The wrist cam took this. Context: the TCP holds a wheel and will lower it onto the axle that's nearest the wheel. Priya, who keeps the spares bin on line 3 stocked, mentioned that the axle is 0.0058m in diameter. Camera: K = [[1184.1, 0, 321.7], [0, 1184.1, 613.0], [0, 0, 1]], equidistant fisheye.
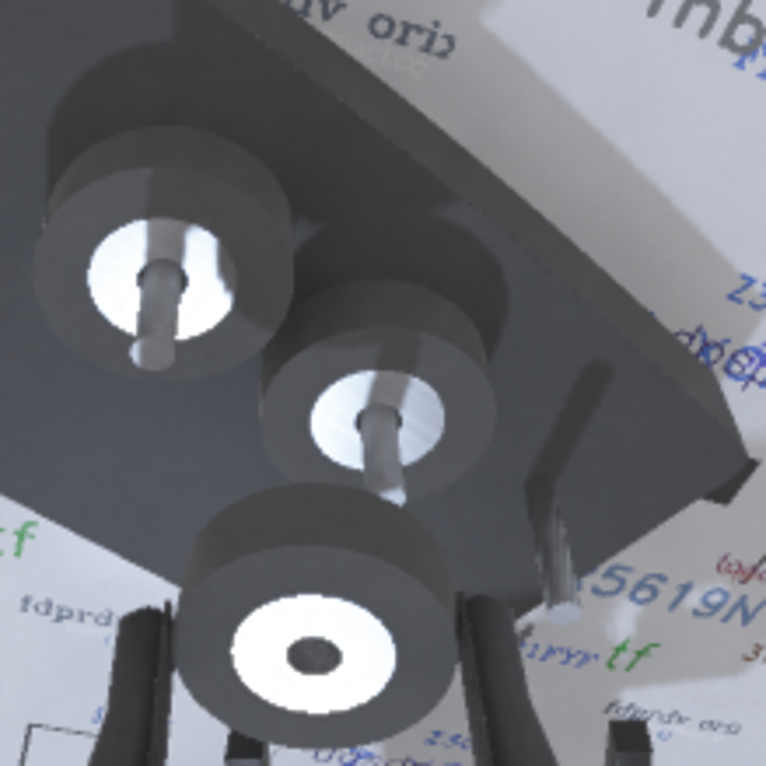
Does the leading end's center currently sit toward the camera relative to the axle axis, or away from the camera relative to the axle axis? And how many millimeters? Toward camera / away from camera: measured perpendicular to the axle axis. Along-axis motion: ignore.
0.0 mm

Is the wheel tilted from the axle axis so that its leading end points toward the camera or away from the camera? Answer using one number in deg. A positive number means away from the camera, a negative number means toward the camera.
7.9

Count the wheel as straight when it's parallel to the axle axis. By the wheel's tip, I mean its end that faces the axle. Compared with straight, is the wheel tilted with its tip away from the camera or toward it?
It's tilted with its tip away from the camera.
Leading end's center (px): (318, 588)
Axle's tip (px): (385, 497)
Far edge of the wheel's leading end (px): (326, 682)
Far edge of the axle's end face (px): (385, 511)
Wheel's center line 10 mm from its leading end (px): (315, 639)
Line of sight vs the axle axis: 45.0 degrees
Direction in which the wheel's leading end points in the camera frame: [0.04, -0.68, 0.73]
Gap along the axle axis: 16.7 mm
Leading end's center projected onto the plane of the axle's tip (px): (315, 502)
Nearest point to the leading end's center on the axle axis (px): (393, 583)
